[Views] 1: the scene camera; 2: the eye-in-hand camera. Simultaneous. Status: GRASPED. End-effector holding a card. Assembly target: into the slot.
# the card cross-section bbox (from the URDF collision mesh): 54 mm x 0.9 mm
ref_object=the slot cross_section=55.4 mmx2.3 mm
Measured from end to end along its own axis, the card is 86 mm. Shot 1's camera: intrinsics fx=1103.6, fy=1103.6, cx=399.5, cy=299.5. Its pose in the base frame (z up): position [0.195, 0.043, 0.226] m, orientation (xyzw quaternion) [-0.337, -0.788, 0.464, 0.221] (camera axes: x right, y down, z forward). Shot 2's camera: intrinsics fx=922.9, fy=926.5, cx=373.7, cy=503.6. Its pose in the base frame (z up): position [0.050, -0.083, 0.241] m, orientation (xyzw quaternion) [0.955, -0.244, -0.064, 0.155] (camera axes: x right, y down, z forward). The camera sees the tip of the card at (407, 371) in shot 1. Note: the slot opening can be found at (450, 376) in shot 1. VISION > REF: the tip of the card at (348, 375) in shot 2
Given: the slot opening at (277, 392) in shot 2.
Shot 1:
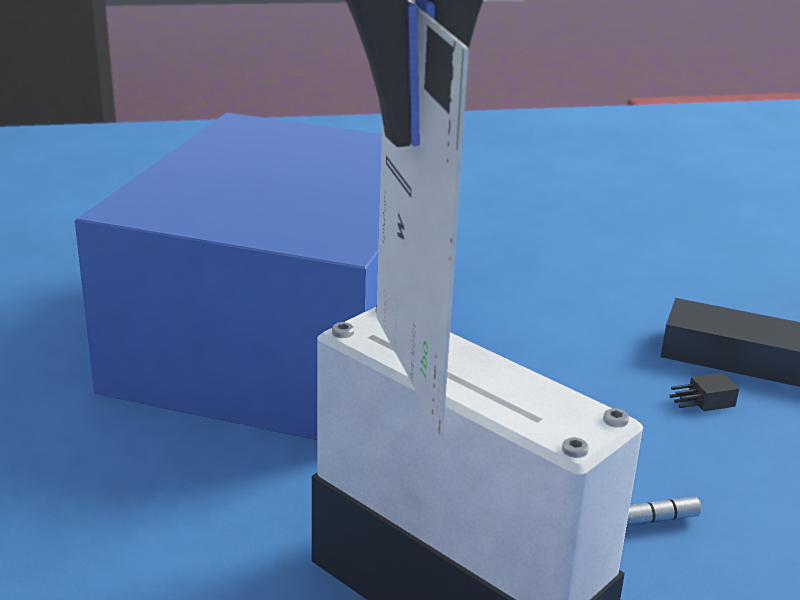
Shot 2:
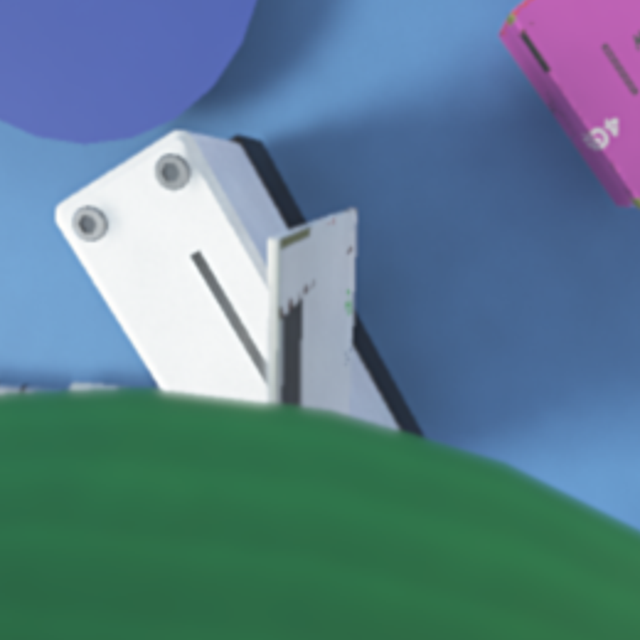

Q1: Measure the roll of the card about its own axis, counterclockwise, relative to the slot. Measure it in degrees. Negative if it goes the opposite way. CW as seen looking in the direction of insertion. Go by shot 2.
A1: -32

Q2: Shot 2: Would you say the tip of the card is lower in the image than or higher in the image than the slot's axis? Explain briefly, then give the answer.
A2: Tip at (348, 375), slot at (277, 392)
Gap along the axis ≈ 6.1 mm
Pushed straight in, it lands at (350, 368)
Its miss has a component of 25.3 px toward the top of the picture
Scale that way ≈ 5.59 px/mm
Offset = 25.3 / 5.59 = 4.5 mm
So: Higher

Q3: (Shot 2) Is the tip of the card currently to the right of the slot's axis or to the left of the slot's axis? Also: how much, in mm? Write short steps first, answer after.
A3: Tip at (348, 375), slot at (277, 392)
Gap along the axis ≈ 6.1 mm
Pushed straight in, it lands at (350, 368)
Its miss has a component of 73.8 px right
Scale that way ≈ 5.61 px/mm
Offset = 73.8 / 5.61 = 13.2 mm
So: Right, 13.2 mm
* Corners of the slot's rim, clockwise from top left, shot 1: (367, 337), (373, 334), (542, 419), (537, 422)
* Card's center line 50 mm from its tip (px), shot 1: (415, 177)
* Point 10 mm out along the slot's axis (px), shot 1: (452, 341)
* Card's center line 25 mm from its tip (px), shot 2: (335, 409)
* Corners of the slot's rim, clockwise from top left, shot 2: (188, 256), (200, 249), (358, 518), (348, 524)
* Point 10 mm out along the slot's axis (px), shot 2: (268, 405)
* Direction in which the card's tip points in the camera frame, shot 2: [0.05, -0.33, 0.94]
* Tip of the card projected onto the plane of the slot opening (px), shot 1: (406, 393)
